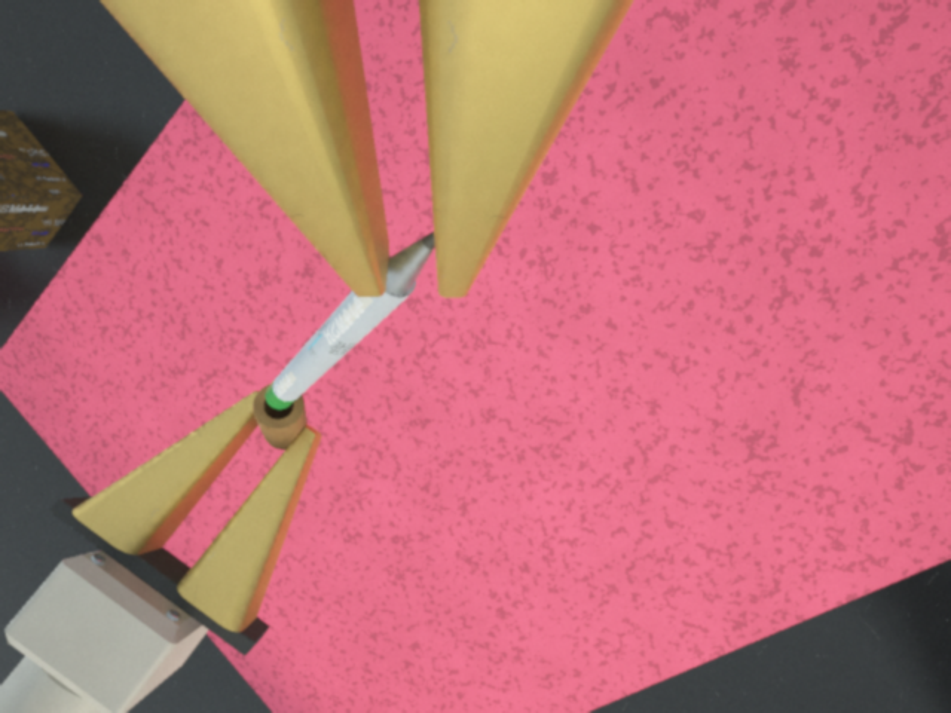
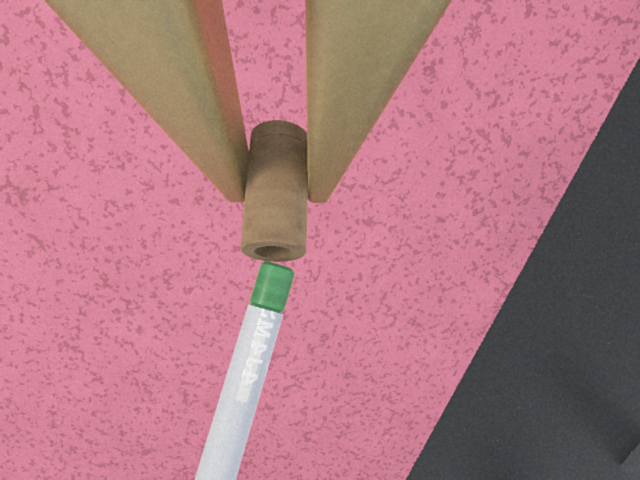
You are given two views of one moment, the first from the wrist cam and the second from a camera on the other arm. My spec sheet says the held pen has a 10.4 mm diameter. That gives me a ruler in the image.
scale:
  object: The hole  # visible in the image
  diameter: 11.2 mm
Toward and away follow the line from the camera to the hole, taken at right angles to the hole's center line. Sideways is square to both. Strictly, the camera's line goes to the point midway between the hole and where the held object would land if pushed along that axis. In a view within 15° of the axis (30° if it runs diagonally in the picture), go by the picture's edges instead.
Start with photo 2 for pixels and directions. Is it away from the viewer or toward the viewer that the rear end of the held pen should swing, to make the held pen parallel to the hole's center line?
Toward
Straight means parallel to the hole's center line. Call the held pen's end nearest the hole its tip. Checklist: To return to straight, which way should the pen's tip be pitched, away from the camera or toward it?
The tip should be pitched 12° away from the camera.
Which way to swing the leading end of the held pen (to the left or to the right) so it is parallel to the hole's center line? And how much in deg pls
Left, 13°
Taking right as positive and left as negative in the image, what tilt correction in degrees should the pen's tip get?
-13°
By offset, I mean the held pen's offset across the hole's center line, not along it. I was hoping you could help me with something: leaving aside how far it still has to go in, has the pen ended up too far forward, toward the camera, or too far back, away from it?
back
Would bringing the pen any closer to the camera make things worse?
No
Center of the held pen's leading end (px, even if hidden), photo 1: (278, 396)
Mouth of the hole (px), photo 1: (278, 405)
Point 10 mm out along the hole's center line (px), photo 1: (276, 398)
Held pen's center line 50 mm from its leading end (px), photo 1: (318, 355)
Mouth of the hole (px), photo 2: (273, 252)
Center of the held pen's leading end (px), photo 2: (278, 265)
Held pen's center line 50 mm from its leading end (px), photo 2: (225, 443)
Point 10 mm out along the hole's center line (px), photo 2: (271, 286)
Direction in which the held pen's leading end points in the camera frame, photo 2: [0.27, -0.95, 0.18]
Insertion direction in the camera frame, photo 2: [0.01, -0.94, 0.35]
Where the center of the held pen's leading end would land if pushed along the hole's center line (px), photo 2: (279, 254)
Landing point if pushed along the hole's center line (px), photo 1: (279, 398)
